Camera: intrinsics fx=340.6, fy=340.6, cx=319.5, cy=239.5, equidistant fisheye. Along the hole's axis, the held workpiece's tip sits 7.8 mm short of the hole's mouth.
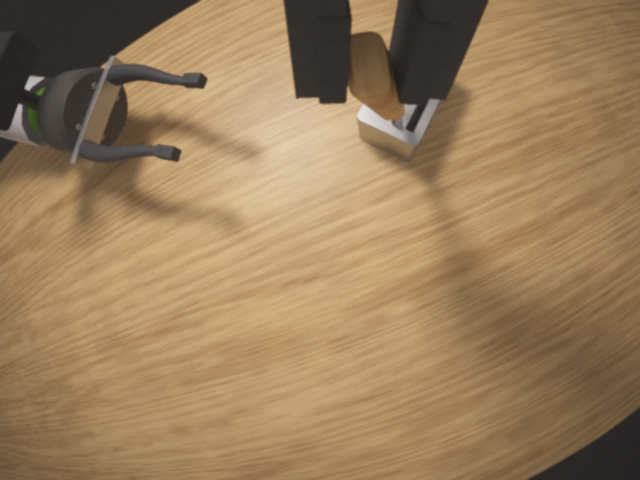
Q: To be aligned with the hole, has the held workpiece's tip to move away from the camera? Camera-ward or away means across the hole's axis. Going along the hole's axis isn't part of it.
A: Yes
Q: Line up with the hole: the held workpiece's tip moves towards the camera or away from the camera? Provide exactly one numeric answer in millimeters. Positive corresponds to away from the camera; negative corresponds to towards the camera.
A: 7.4
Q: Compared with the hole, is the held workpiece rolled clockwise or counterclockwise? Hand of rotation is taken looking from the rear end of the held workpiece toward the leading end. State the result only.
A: Counterclockwise
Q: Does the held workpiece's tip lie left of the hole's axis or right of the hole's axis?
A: Left
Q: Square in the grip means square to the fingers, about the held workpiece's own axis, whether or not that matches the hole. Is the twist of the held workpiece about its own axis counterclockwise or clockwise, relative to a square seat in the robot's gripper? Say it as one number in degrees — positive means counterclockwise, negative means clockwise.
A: 5
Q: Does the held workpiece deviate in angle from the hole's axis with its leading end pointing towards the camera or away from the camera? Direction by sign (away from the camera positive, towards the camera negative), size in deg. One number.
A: 19
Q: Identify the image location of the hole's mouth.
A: [417, 113]
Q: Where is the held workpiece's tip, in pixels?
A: [401, 114]
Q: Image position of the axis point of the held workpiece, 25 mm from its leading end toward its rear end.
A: [397, 109]
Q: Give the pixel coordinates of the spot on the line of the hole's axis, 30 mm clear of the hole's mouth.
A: [424, 91]
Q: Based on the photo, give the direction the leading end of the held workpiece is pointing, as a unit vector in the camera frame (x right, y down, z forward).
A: [0.30, -0.25, 0.92]
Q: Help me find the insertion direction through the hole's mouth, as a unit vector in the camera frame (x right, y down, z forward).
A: [0.15, 0.05, 0.99]
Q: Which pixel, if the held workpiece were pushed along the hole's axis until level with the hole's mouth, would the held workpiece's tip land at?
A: [400, 119]
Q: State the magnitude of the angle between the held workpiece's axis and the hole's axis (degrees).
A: 20
